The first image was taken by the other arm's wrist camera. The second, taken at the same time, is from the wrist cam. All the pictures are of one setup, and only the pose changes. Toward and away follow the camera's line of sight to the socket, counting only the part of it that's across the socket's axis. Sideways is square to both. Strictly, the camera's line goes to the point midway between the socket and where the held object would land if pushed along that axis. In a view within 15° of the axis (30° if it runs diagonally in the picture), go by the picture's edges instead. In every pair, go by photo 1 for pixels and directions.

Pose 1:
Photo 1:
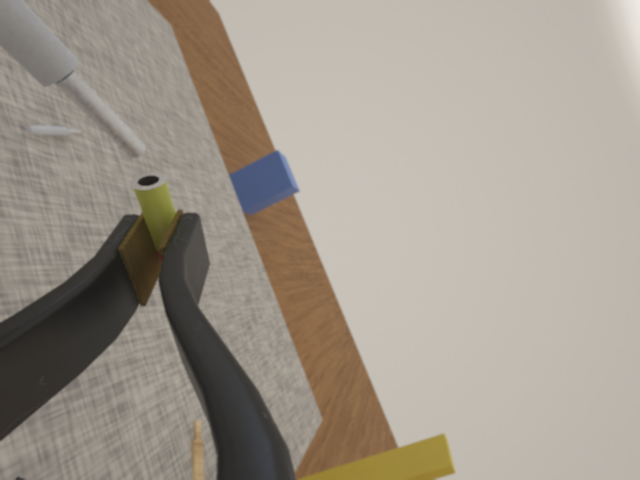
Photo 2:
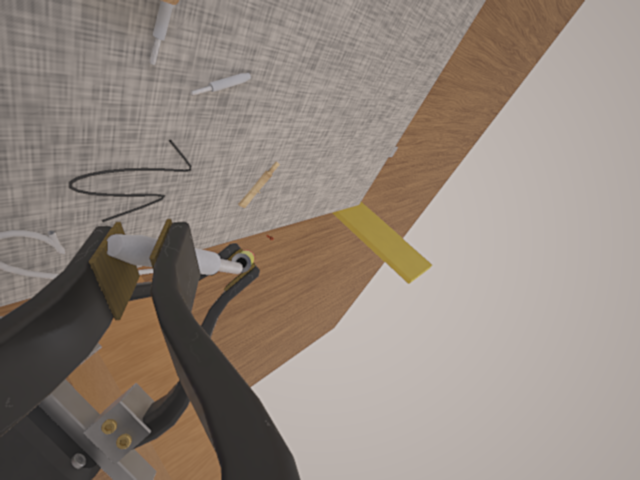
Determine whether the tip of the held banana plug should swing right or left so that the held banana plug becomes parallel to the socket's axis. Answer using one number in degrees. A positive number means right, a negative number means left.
-25
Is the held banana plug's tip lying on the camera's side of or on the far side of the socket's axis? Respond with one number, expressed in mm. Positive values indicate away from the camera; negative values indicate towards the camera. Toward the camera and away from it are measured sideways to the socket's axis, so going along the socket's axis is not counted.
-1.4
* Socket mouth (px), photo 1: (148, 180)
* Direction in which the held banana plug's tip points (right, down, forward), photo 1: [0.36, 0.57, 0.74]

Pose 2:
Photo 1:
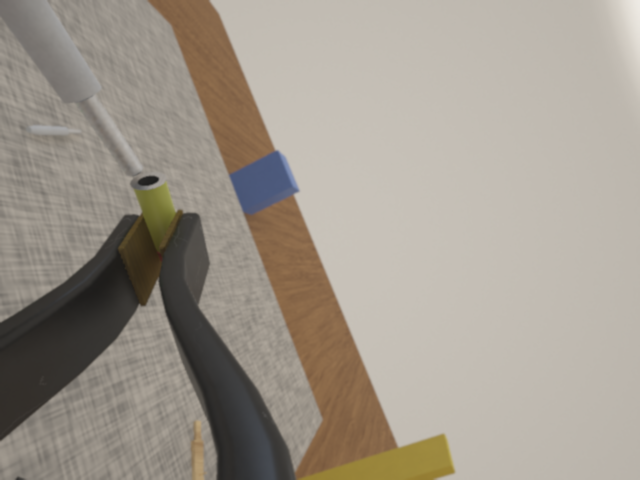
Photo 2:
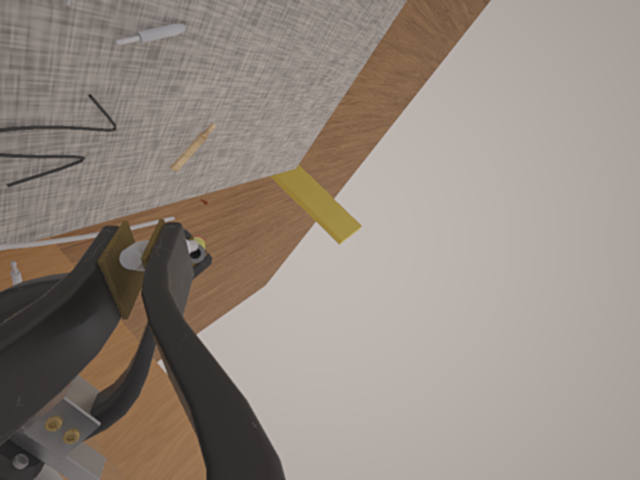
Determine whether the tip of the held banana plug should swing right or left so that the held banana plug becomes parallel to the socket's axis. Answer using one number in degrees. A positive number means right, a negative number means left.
-13
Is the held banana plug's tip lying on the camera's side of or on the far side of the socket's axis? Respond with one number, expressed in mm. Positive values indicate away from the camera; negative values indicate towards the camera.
+2.6
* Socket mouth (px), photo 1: (148, 180)
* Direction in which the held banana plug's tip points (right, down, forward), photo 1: [0.19, 0.68, 0.70]
